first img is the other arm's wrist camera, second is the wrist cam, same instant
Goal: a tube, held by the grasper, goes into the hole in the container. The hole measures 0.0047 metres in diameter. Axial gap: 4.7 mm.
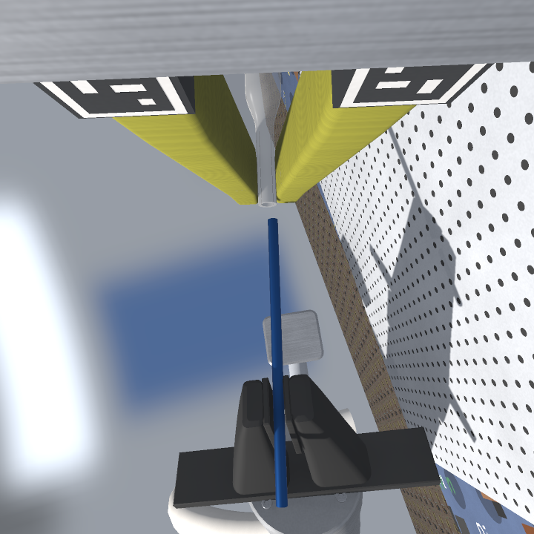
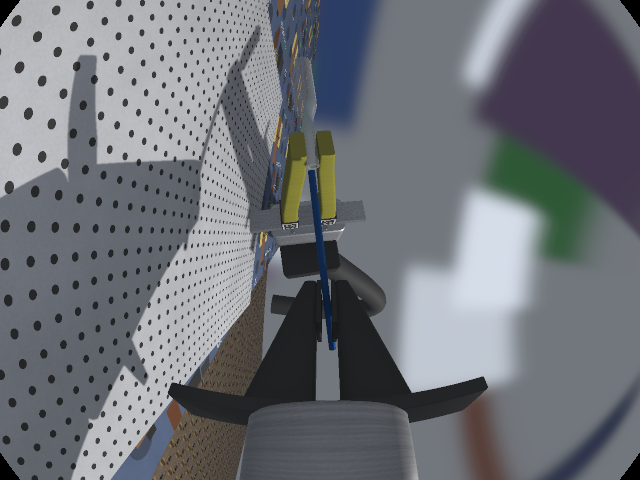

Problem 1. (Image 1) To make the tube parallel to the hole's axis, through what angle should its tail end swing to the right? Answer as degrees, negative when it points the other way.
0
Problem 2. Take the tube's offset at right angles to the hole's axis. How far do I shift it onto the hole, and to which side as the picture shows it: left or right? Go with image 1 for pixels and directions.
1.8 mm to the left
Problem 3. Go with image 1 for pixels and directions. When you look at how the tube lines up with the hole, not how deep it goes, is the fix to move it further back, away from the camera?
No
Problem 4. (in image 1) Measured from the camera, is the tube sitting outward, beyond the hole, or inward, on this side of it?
Outward
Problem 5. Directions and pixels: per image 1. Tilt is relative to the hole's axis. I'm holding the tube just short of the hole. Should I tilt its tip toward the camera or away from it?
Toward the camera.
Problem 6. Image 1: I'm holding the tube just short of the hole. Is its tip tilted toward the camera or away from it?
Away from the camera.
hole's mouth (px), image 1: (267, 204)
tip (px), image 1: (272, 219)
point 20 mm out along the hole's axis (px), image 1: (269, 255)
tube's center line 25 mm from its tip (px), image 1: (274, 281)
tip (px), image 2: (311, 170)
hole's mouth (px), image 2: (313, 166)
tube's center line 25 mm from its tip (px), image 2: (316, 215)
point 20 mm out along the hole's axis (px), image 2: (317, 199)
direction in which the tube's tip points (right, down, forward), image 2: [-0.12, -0.99, 0.00]
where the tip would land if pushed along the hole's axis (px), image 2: (310, 163)
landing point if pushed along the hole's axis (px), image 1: (272, 208)
